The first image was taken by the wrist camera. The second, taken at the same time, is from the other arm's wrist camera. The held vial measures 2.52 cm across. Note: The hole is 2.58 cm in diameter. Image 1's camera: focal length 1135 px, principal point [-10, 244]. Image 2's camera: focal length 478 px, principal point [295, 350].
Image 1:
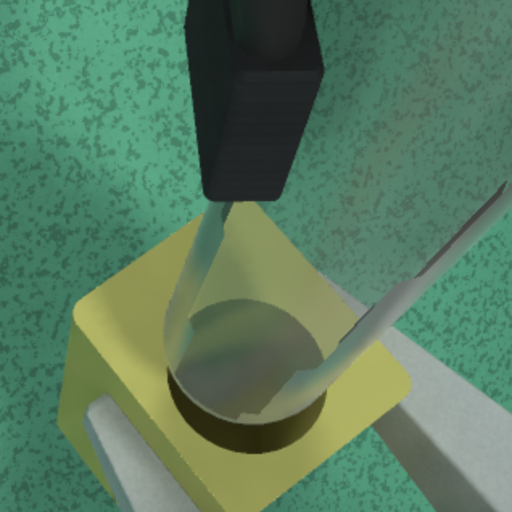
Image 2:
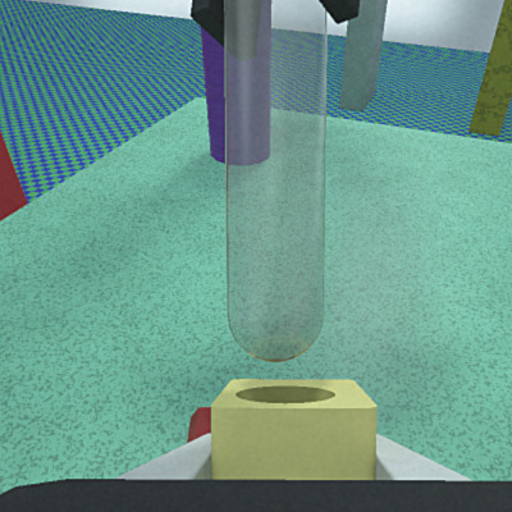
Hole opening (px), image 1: [247, 374]
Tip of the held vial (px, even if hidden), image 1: [235, 359]
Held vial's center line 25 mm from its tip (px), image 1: [268, 308]
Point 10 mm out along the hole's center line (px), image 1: [259, 357]
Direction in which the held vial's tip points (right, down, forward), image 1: [0.02, 0.37, 0.93]
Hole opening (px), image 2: [285, 393]
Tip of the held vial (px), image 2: [275, 361]
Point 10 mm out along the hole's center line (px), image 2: [285, 355]
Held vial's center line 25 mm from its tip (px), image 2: [275, 264]
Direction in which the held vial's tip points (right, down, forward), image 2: [0.00, 1.00, 0.09]
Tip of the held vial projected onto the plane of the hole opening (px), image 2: [275, 392]
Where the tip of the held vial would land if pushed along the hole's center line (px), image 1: [226, 373]

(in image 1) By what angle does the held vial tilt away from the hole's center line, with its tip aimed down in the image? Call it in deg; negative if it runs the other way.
0

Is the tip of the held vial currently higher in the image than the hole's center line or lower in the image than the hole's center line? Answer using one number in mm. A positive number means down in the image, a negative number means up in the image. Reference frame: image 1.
-0.1

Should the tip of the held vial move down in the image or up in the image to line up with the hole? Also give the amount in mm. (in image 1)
0.1 mm down

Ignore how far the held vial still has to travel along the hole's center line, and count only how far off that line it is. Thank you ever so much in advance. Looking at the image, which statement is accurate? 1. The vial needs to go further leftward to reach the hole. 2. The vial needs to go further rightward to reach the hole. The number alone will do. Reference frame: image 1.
2

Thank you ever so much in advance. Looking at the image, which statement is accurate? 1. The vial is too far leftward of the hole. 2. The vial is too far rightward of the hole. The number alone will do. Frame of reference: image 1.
1

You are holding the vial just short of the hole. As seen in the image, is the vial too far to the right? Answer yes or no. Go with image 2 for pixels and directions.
No
